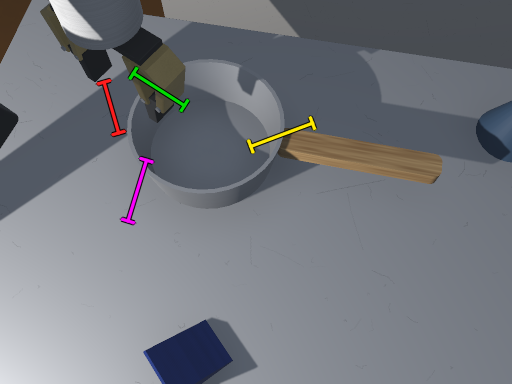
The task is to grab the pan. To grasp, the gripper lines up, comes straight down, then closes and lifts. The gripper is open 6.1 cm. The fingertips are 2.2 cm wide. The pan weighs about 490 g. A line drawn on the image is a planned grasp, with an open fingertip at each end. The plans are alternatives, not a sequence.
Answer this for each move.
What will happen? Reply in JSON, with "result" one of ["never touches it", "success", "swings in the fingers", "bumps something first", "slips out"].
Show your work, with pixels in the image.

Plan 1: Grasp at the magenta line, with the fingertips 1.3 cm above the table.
Open fingertips: (127, 221) and (146, 160)
Way in: a finger hits the pan at (128, 128).
Answer: {"result": "bumps something first"}

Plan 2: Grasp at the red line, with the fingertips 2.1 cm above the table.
Open fingertips: (104, 82) and (118, 132)
Way in: a finger hits the pan at (128, 124).
Answer: {"result": "bumps something first"}
